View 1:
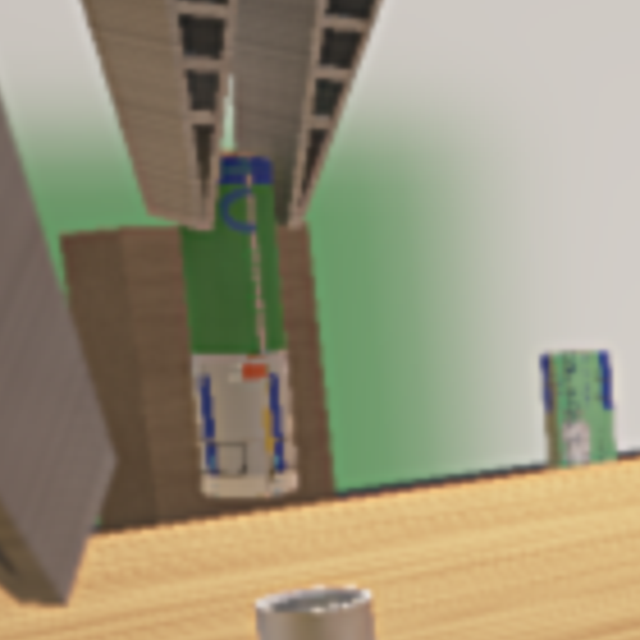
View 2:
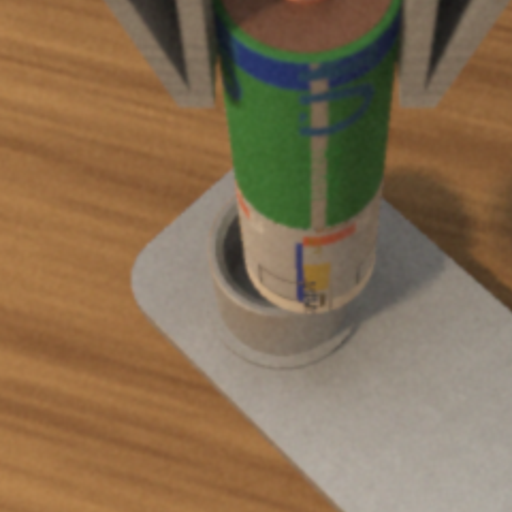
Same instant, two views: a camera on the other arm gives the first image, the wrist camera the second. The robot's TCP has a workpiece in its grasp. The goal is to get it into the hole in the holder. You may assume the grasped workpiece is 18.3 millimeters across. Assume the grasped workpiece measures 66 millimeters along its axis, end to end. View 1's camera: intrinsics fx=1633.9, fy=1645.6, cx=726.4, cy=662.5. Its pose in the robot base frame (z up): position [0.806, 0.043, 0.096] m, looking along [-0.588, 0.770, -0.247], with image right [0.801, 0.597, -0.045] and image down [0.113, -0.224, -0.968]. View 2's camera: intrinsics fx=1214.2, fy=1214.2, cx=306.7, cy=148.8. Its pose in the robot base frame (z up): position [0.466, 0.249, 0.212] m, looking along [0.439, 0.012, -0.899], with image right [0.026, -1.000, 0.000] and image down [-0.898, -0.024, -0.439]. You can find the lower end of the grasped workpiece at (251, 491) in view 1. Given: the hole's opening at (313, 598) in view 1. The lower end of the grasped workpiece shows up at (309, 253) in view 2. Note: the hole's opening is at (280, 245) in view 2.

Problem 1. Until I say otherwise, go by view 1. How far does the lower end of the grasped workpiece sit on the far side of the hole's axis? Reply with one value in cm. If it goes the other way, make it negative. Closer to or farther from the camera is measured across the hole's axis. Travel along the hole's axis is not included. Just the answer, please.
0.48
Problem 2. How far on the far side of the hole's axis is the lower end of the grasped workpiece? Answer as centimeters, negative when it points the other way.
0.48
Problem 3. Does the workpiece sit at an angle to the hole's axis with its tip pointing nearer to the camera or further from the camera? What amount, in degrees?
Further, 1°
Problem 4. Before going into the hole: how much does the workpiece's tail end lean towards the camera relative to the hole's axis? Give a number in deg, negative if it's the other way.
1
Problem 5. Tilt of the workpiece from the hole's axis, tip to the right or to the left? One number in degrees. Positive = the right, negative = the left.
-2
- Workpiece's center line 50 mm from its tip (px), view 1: (228, 236)
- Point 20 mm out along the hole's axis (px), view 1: (302, 501)
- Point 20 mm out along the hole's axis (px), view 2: (278, 195)
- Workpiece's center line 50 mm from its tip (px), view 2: (307, 63)
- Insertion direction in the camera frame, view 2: [0.00, 0.44, 0.90]
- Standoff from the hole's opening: 2.24 cm
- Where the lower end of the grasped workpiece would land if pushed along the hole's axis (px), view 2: (309, 304)
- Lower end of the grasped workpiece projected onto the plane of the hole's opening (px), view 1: (263, 598)
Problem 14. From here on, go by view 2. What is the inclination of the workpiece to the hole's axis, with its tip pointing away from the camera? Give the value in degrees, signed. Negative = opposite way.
-2
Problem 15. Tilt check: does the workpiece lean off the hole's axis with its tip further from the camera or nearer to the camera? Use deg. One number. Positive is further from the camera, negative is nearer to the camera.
-2
